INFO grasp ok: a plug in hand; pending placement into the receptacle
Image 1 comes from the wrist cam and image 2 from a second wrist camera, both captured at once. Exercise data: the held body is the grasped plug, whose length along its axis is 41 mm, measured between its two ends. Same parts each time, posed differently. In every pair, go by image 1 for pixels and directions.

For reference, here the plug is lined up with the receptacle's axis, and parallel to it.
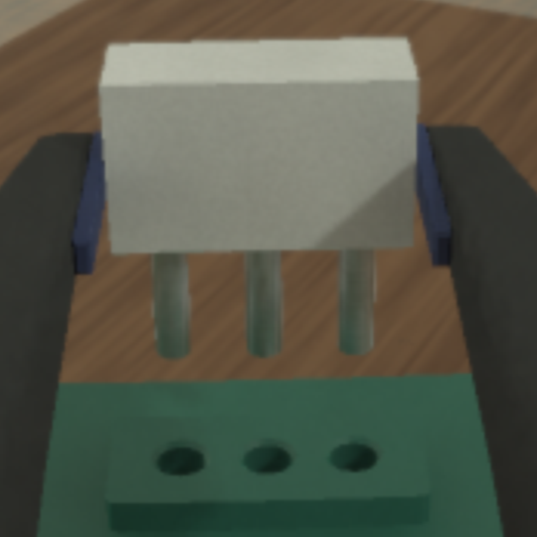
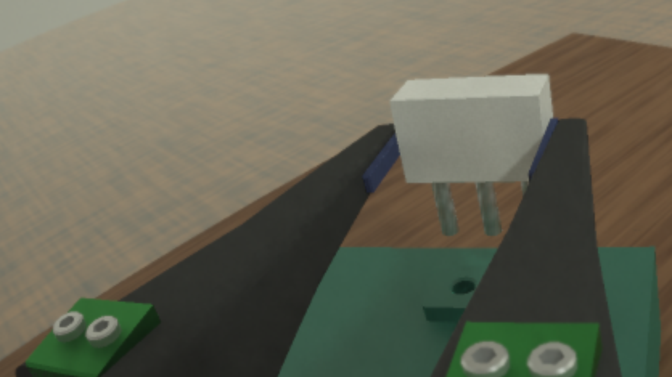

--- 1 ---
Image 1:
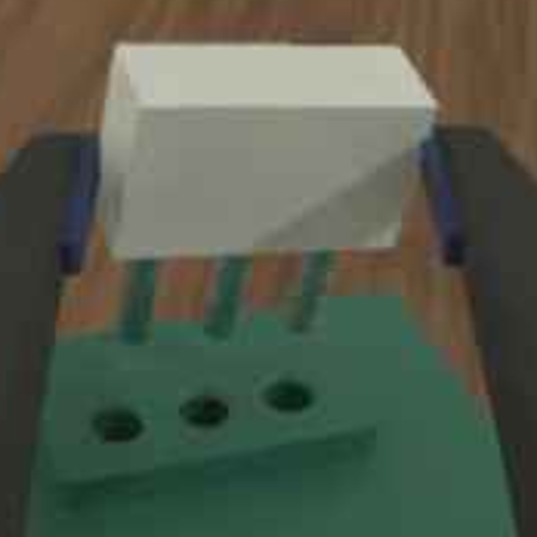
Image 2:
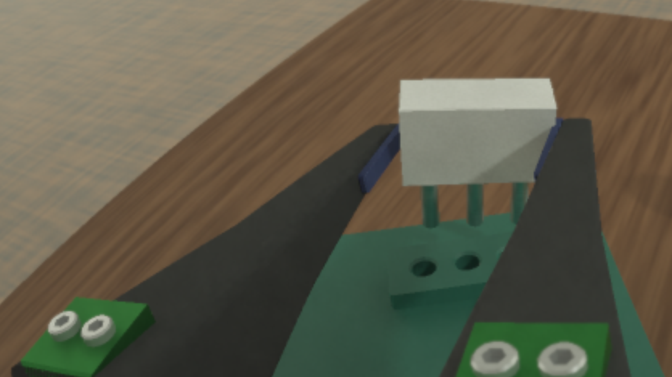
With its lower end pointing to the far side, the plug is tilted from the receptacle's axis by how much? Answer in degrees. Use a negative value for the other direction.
+5

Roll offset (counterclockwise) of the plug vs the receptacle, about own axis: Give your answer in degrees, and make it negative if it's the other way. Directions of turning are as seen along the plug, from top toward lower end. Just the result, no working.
-3

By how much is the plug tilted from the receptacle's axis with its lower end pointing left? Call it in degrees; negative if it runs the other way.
+7

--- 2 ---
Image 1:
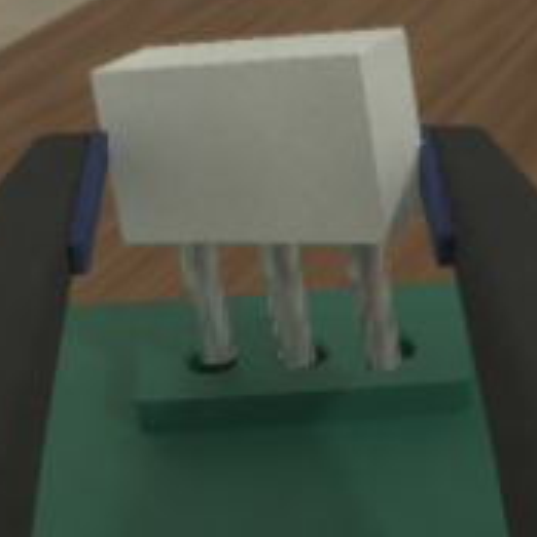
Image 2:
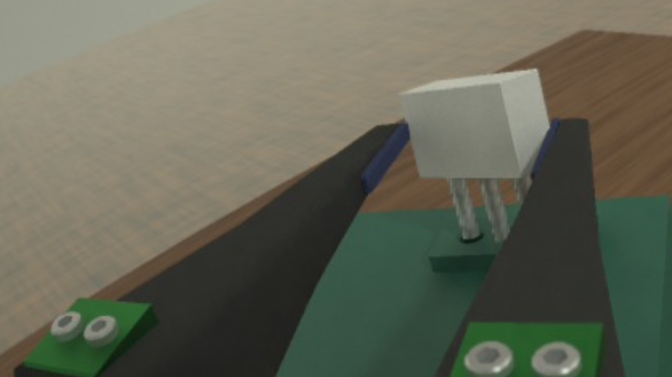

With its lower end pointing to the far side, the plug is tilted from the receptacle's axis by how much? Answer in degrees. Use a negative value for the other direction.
-10

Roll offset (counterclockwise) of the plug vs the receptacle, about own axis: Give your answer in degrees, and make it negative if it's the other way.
-28

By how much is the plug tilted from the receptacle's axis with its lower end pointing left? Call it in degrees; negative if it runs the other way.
-6
